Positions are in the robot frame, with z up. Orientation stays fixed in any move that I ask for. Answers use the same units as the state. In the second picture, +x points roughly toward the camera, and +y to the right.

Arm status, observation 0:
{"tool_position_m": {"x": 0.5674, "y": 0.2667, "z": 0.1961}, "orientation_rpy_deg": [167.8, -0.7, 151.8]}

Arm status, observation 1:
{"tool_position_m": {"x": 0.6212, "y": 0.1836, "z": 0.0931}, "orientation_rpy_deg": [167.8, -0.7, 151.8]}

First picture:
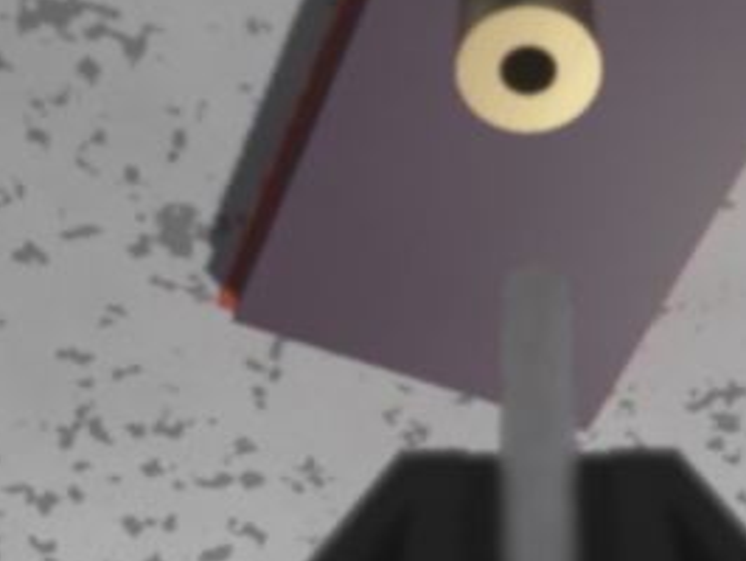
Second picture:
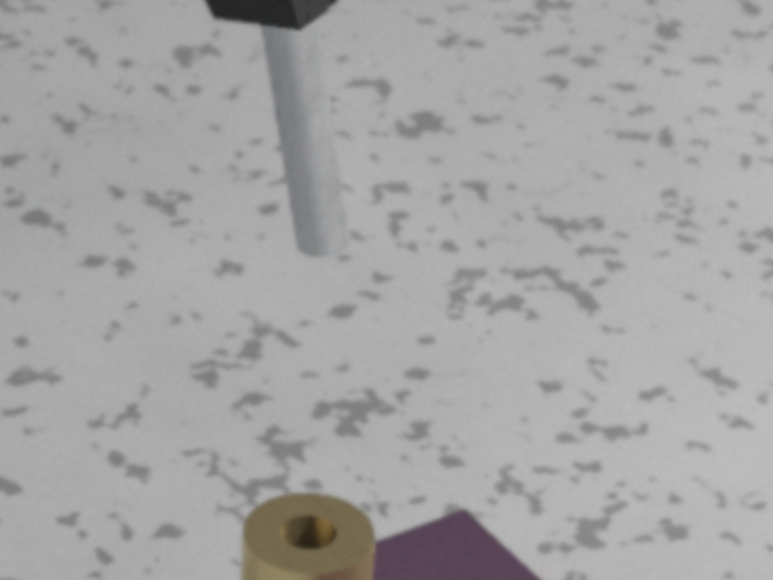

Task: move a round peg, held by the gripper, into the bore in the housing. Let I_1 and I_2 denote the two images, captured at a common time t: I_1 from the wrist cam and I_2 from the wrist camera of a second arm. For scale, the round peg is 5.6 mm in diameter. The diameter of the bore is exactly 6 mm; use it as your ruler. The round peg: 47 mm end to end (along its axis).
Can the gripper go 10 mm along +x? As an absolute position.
{"x": 0.6312, "y": 0.1836, "z": 0.0931}
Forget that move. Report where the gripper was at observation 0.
{"x": 0.5674, "y": 0.2667, "z": 0.1961}
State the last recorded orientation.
[167.8, -0.7, 151.8]
